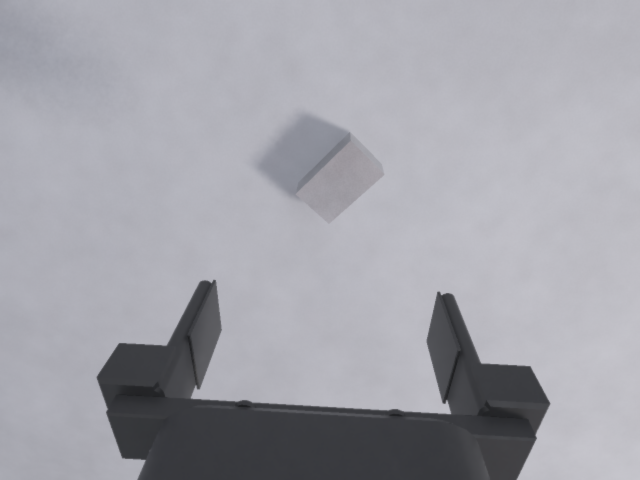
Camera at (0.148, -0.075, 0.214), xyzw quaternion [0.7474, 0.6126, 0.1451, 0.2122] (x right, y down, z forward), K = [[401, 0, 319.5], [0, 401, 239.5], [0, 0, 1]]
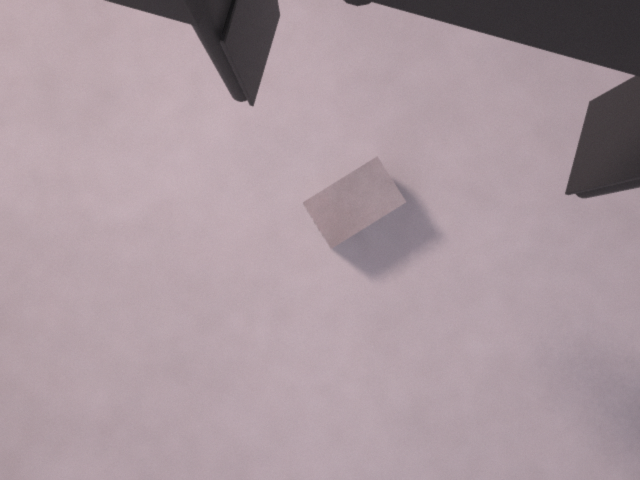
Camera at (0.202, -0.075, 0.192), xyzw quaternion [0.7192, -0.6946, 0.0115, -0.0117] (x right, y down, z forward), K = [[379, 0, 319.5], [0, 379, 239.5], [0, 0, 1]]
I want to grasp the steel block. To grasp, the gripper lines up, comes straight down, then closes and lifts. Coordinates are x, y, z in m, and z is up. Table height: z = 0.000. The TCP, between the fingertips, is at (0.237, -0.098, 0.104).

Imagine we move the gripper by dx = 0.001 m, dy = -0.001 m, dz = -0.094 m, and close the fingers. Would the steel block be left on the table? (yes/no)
no

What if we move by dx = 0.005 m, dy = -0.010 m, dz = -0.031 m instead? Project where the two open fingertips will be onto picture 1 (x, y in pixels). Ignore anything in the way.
(219, 272) and (393, 281)

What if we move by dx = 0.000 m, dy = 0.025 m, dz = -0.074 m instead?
(303, 205) and (452, 213)

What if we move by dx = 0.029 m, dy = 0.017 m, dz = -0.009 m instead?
(287, 341) and (474, 351)

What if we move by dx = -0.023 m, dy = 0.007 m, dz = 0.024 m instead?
(192, 294) and (469, 308)

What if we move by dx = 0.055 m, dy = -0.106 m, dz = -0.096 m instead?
(134, 299) and (246, 305)

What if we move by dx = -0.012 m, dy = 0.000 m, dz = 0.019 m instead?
(189, 314) and (441, 328)

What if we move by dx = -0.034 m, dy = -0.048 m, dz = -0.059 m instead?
(130, 180) and (293, 188)

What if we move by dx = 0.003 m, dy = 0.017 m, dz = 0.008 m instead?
(265, 320) and (489, 333)
